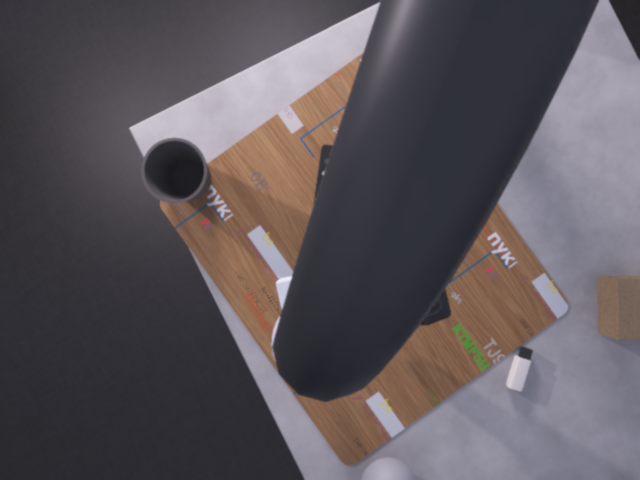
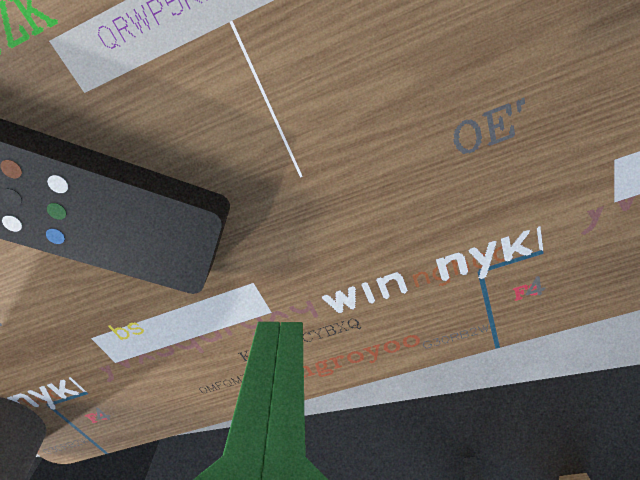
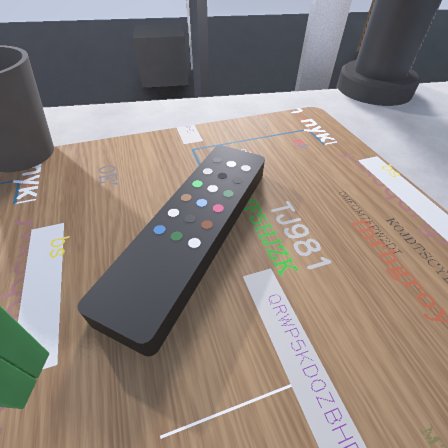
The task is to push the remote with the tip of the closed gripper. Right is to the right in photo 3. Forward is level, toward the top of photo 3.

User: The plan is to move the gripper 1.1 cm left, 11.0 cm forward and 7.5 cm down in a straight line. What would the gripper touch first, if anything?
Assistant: The remote
